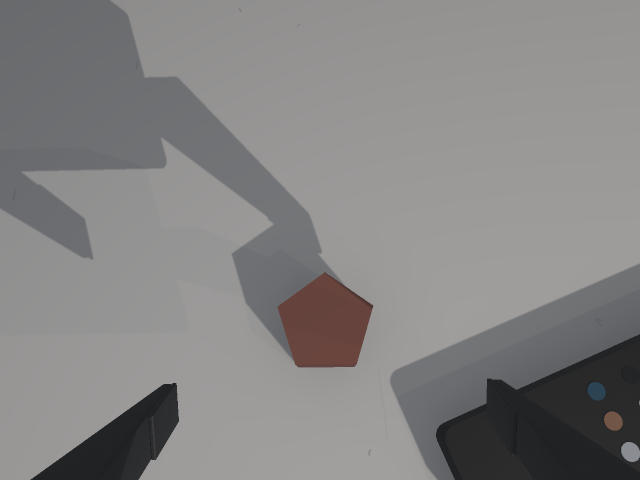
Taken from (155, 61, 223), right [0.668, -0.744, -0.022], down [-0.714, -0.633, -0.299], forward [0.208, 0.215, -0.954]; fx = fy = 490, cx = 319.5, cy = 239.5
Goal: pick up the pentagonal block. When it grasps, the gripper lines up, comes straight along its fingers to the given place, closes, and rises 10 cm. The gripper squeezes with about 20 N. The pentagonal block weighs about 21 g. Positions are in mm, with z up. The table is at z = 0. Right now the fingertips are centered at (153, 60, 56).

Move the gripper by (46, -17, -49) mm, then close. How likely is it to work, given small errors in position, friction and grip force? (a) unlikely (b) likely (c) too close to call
a
